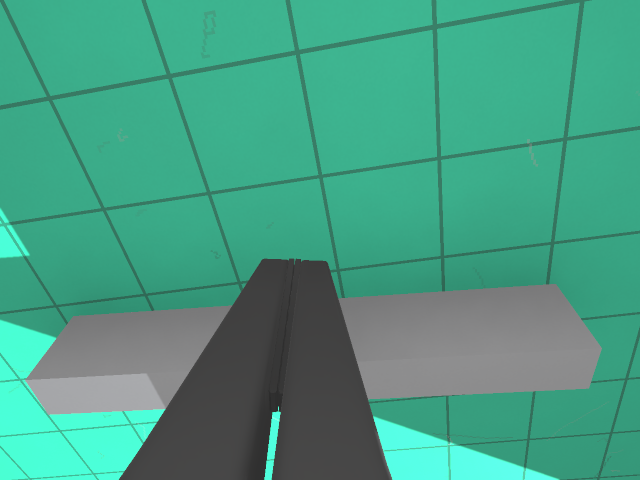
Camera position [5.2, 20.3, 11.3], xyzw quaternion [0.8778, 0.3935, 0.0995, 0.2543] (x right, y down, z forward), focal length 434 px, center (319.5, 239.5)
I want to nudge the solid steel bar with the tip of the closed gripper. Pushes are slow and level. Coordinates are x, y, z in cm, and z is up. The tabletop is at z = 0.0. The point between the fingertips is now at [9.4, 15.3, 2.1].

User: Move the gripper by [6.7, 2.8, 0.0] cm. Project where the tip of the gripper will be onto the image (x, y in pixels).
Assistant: [522, 355]

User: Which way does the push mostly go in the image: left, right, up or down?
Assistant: right

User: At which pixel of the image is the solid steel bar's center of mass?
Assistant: [304, 348]

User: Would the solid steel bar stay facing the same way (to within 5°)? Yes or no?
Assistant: No
